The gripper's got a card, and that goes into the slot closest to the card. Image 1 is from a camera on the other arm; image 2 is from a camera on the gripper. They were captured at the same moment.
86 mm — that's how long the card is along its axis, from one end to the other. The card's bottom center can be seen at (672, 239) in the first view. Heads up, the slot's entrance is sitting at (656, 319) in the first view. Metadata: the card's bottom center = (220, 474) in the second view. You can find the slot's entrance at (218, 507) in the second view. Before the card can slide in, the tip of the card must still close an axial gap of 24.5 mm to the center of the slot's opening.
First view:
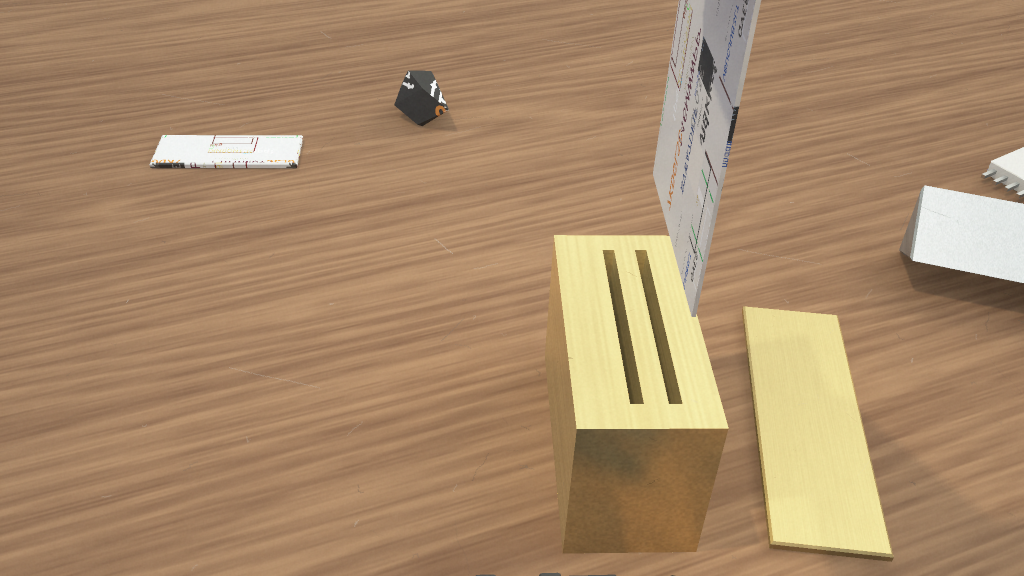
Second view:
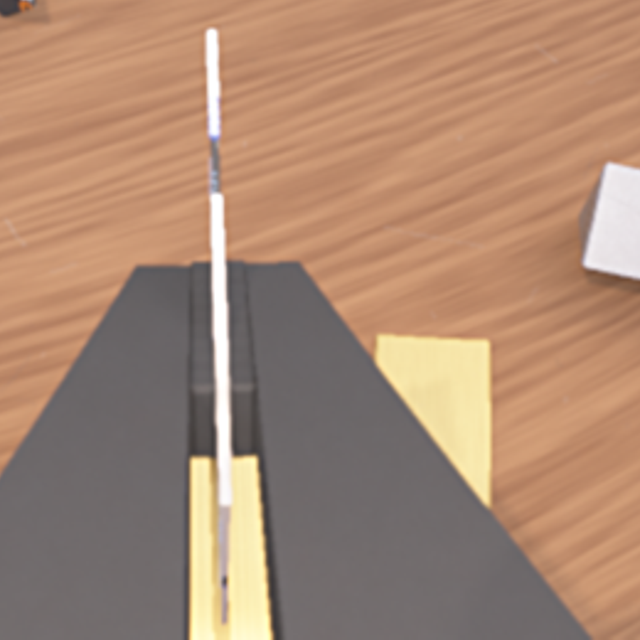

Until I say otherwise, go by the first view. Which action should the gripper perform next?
It's lined up and straight, so guide it straight in.
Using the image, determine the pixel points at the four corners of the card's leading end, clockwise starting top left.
(653, 177), (657, 177), (694, 313), (690, 313)
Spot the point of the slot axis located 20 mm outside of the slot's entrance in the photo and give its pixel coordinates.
(667, 255)
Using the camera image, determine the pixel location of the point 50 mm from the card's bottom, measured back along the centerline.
(707, 35)
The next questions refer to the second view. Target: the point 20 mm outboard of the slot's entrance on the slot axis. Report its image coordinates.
(218, 481)
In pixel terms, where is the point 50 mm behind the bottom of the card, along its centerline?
(219, 370)
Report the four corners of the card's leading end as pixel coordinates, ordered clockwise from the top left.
(214, 341), (219, 341), (227, 616), (221, 616)
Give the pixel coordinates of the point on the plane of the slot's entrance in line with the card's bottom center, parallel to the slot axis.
(220, 506)
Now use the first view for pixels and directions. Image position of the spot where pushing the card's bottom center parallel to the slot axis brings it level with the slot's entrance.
(658, 319)
